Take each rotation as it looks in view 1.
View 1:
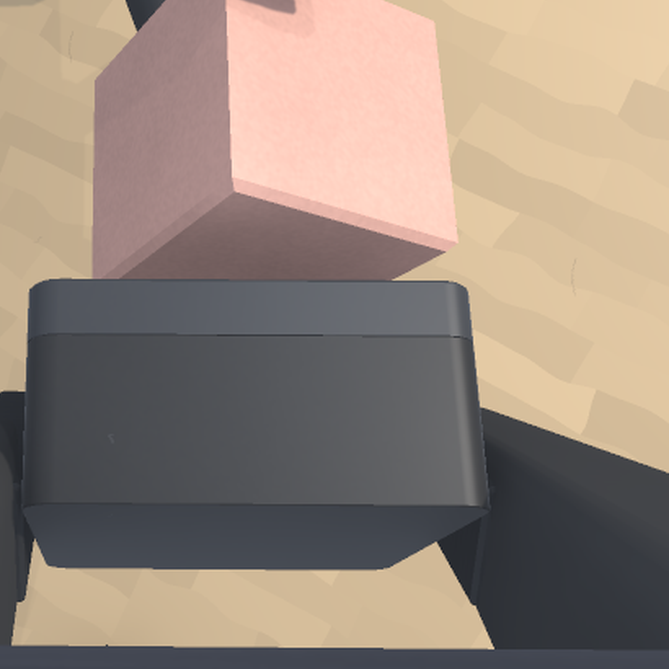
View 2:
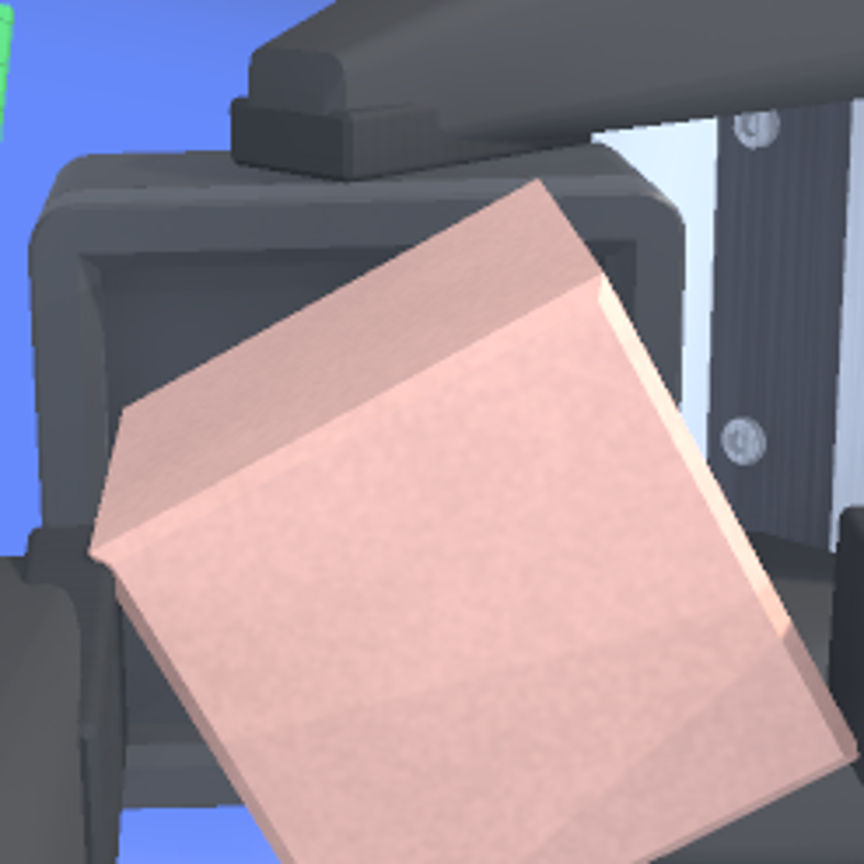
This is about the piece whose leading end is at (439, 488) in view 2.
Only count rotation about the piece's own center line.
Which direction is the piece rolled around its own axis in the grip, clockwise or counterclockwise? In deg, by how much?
Clockwise, 28.4°
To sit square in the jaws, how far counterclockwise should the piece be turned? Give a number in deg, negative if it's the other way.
28.4
